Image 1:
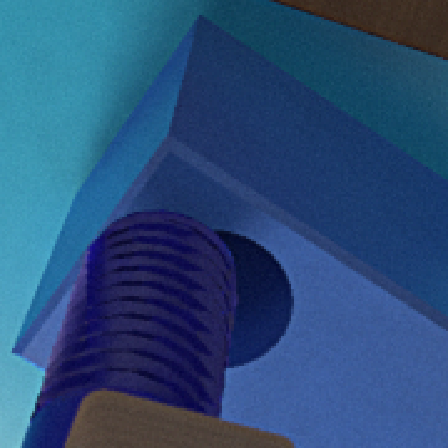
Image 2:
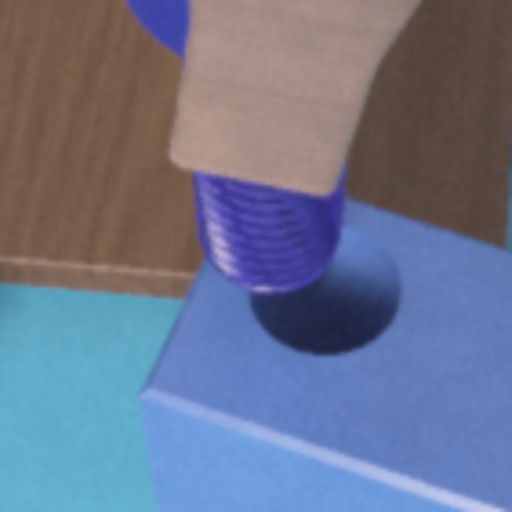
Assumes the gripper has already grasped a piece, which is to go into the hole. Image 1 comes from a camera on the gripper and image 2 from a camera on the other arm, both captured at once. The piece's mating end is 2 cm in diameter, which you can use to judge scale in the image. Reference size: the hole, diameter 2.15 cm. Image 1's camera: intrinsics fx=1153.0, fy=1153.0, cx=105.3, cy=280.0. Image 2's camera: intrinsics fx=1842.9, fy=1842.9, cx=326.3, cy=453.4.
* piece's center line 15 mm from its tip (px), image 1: (144, 342)
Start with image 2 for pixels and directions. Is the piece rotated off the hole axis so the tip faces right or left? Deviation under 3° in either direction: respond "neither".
neither
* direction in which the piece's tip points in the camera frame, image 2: [-0.01, 0.38, 0.93]
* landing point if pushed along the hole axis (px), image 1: (165, 253)
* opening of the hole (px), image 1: (211, 301)
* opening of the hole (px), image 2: (324, 288)
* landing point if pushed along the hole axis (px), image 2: (271, 254)
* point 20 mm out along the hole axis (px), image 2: (327, 207)
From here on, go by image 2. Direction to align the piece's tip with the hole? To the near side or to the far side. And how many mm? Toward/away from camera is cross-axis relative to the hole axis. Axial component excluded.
near side, 5.4 mm
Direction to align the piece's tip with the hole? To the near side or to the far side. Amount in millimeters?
near side, 5.4 mm
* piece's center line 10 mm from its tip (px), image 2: (269, 195)
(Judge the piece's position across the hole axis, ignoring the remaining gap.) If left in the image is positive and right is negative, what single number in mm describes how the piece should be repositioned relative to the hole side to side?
-7.5 mm
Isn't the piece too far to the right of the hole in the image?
No
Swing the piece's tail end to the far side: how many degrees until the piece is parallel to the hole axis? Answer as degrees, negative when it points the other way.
+3.9
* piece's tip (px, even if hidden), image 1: (160, 274)
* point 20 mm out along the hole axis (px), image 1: (200, 386)
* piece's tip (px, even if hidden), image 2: (270, 232)
